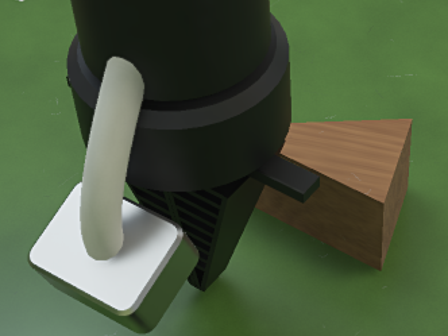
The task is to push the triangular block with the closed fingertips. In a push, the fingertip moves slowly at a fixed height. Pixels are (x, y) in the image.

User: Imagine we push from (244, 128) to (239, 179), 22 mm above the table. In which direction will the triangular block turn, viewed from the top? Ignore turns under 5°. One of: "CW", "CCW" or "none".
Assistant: CCW

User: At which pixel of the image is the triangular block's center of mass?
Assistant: (339, 183)
